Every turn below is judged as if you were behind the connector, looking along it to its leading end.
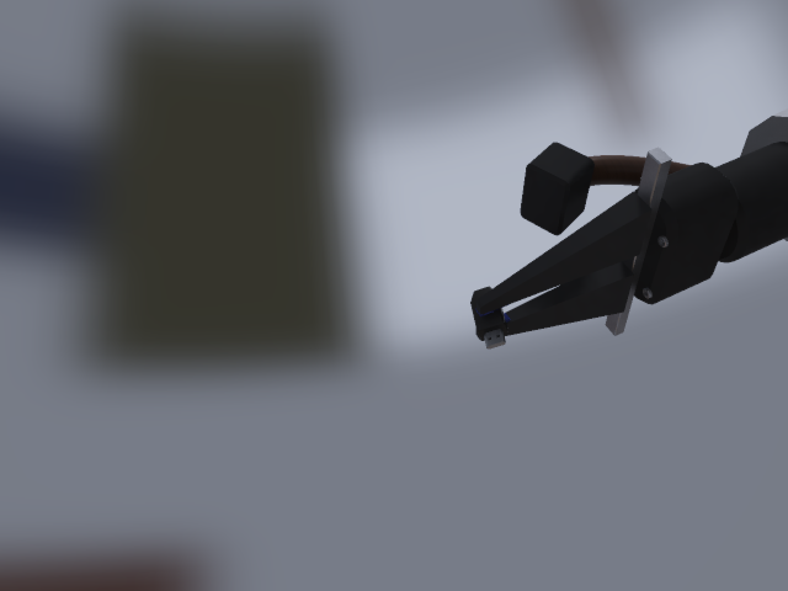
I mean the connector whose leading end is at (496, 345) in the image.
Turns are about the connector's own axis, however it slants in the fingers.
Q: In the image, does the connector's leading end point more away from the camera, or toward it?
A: toward
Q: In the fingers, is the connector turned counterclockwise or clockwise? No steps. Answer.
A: clockwise
